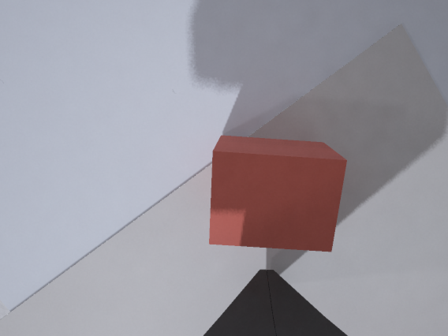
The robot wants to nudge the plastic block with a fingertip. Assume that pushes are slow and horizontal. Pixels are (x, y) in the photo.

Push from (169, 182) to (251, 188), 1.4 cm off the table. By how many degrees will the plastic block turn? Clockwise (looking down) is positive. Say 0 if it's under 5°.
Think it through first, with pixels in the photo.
In the photo, it goes mostly right.
The center of mass is at (271, 188).
The push's line passes through the center of mass.
Pushing right, through the center of mass, slides it with almost no turn.
Answer: 0
